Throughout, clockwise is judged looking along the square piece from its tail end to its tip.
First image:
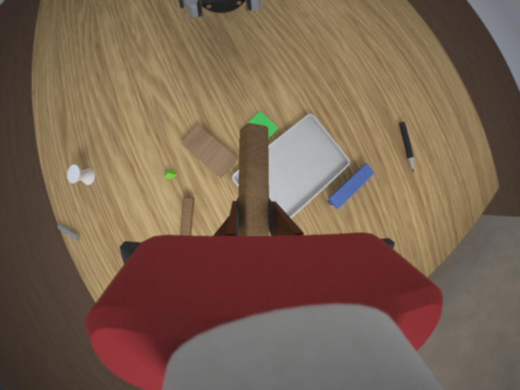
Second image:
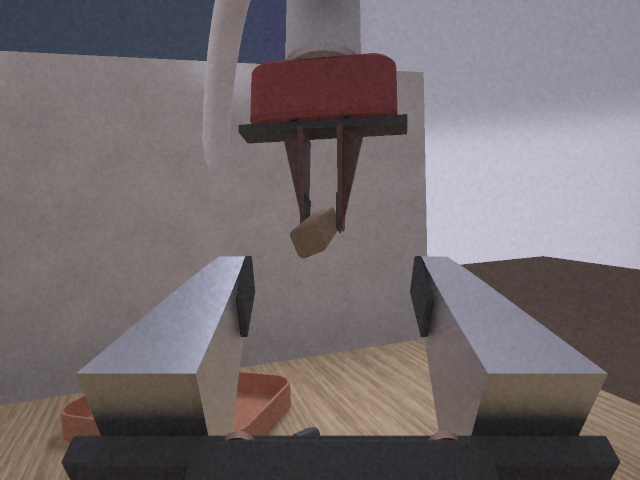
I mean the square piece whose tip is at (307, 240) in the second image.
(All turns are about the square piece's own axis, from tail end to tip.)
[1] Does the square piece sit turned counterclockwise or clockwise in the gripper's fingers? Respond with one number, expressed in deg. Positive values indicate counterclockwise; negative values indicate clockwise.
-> -20.2
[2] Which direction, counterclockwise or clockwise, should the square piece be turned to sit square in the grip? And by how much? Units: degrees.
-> counterclockwise, 20.2 degrees
